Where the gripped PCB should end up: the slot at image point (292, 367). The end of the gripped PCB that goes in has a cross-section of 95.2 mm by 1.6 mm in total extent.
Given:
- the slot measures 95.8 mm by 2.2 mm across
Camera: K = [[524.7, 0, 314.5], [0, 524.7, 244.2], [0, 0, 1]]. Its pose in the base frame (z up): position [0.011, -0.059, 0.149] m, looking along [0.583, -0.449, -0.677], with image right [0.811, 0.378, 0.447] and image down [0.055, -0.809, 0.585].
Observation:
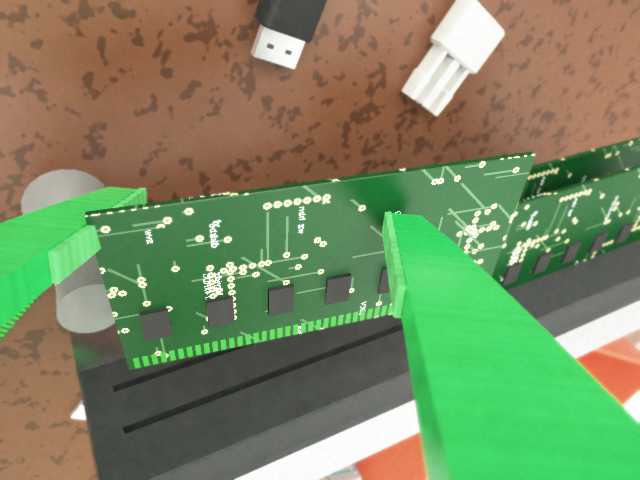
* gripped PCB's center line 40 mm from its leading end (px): (334, 198)
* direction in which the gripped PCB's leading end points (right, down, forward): [-0.05, 0.77, 0.64]

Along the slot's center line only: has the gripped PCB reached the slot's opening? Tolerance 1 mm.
no
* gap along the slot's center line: 23 mm
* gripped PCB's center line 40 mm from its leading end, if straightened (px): (333, 197)
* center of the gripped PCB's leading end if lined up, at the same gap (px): (293, 312)
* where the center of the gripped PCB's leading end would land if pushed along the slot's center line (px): (318, 382)

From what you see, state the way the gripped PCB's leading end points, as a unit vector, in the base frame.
[0.38, -0.93, -0.01]

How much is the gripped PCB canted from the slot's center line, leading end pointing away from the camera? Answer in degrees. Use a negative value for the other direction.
0

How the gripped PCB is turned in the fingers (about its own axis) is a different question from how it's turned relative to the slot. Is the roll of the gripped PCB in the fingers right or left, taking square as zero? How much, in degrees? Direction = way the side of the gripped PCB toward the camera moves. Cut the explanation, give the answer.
right, 23°

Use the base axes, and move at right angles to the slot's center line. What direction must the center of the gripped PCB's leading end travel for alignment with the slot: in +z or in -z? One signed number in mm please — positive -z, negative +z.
+8

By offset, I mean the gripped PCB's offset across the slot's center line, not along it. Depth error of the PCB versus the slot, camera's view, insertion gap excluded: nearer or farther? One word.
nearer

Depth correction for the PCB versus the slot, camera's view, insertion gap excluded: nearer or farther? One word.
farther

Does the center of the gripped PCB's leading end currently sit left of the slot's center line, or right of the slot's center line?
right

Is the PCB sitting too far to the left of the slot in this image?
No

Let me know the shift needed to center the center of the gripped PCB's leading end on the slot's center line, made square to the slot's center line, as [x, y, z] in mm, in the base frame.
[-4.4, -1.8, -7.7]

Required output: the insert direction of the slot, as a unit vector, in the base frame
[0.38, -0.93, 0.00]

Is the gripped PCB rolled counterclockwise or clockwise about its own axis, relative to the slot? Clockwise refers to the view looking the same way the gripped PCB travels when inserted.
clockwise
